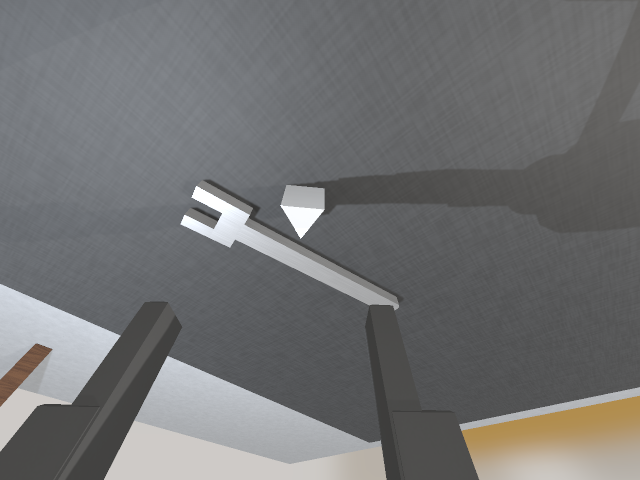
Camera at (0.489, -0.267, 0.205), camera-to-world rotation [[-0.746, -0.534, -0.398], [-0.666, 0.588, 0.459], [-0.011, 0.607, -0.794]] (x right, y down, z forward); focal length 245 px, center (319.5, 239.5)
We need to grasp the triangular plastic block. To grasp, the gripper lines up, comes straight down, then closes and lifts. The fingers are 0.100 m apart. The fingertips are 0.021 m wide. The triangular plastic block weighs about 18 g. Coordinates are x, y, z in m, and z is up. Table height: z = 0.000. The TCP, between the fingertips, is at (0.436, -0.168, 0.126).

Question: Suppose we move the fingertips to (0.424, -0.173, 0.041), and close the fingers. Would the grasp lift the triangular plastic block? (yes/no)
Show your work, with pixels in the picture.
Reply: Open fingertips: (243, 228) and (366, 230)
Their height above the table: 0.041 m
Way in: clear.
Between the pads: nothing. They close 0.004 m short of it.
Answer: no

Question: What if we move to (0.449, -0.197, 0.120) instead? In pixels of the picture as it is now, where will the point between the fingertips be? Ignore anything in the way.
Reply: (286, 262)

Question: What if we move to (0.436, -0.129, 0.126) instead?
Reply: (234, 342)
